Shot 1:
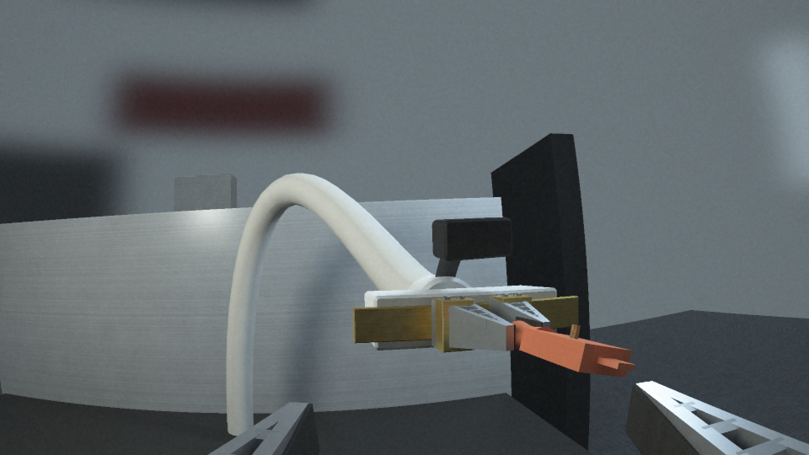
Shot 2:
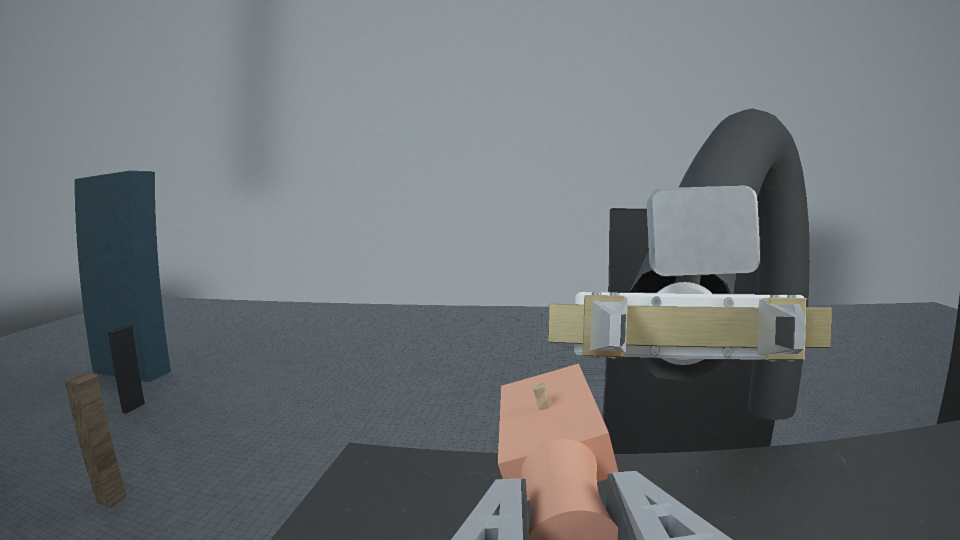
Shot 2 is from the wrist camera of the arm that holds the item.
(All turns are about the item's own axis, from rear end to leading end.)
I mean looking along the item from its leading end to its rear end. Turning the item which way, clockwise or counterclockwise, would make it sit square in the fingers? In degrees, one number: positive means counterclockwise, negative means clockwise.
14
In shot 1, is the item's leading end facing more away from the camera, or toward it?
Toward
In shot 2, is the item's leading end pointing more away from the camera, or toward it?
Away
